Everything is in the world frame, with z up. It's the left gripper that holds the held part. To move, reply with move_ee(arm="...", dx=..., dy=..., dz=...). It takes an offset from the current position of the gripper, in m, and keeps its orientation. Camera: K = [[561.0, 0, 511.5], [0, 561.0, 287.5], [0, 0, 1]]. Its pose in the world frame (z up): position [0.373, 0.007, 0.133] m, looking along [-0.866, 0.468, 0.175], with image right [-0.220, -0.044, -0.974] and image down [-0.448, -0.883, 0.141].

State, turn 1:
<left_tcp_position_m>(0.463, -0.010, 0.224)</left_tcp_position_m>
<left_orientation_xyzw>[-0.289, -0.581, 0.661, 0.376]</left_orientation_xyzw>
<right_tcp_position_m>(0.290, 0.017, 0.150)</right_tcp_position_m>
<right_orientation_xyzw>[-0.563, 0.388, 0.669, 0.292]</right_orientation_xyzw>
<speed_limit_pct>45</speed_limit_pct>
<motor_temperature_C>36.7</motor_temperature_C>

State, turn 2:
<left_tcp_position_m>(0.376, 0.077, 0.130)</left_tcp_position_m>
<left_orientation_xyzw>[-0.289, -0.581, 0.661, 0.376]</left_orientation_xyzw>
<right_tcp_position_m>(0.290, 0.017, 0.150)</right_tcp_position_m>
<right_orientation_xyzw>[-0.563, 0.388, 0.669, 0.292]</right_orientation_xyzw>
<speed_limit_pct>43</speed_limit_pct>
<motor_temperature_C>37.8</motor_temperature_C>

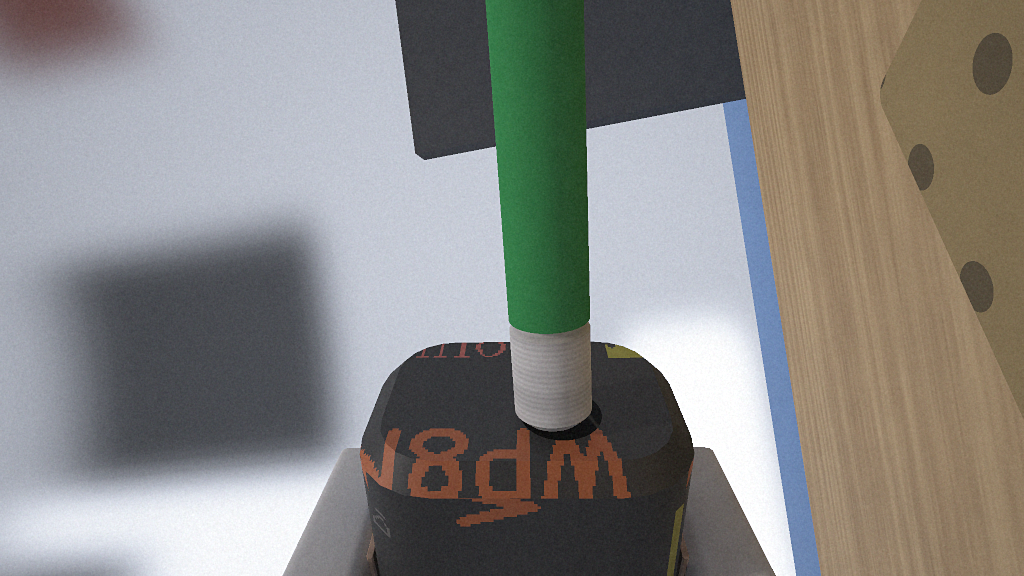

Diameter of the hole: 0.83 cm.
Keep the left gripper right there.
move_ee(arm="left", dx=0.000, dy=0.000, dz=0.000)
